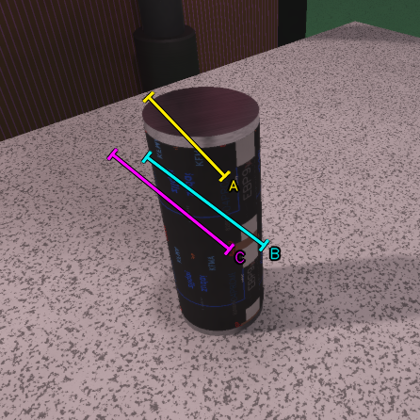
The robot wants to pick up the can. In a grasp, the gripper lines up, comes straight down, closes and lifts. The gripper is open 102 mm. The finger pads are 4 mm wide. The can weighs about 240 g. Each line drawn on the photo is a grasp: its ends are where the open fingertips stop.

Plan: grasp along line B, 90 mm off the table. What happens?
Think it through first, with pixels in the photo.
Open fingertips: (146, 157) and (264, 245)
Way in: clear.
The fingers overlap it by 44 mm from their tips.
Width at the pads: 52 mm
Once gripped, the pads press on it head-on.
Weight: about 240 g
Center of mass: (214, 222), 9 mm horizontally from the middle of where it's gripped
The pads can hold that.
Answer: It's held firmly, and lifts cleanly.
